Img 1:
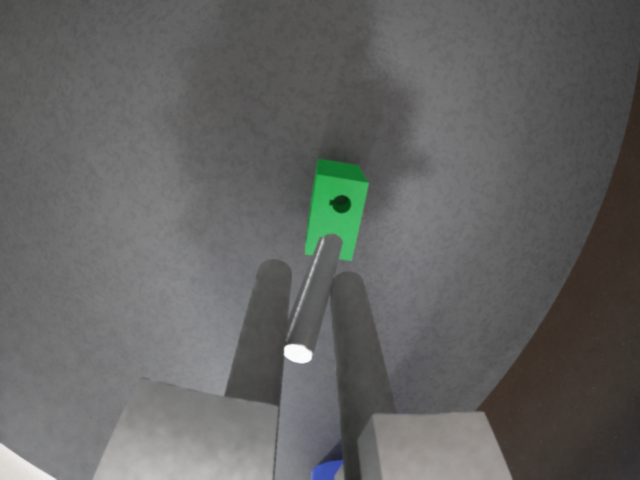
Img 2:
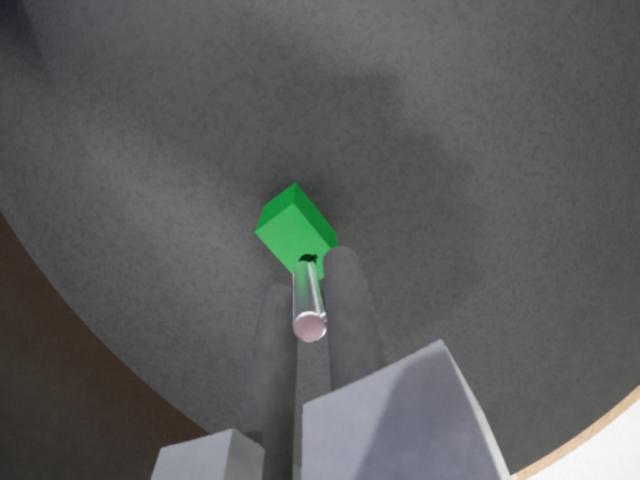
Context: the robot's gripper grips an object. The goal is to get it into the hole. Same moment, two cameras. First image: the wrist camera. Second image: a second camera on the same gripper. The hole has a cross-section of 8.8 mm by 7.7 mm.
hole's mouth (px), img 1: (341, 204)
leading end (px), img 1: (332, 241)
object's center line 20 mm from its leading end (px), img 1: (321, 278)
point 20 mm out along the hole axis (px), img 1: (345, 222)
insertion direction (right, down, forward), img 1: [0.02, -0.41, 0.91]
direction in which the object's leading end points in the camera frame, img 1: [0.22, -0.53, 0.82]
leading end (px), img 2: (303, 270)
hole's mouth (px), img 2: (307, 261)
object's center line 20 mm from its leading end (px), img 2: (305, 287)
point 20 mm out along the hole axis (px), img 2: (308, 286)
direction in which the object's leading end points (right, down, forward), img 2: [-0.06, -0.16, 0.99]
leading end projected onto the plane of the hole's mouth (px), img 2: (303, 245)
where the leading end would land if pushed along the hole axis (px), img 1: (330, 219)

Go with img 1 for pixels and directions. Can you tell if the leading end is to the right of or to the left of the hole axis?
left

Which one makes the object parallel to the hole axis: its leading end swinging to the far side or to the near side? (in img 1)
far side

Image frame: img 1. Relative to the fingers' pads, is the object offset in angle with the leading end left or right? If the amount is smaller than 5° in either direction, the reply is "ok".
right

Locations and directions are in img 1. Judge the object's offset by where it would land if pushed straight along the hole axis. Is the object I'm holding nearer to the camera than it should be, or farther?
It's farther than it should be.

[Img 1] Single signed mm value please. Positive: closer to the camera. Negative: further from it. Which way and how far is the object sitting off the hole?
-5.9

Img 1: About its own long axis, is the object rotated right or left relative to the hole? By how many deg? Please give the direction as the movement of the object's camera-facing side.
2° right

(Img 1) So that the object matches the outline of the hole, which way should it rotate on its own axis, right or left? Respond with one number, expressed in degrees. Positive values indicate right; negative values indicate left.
-2

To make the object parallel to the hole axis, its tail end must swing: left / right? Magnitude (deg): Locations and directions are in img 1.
13° right
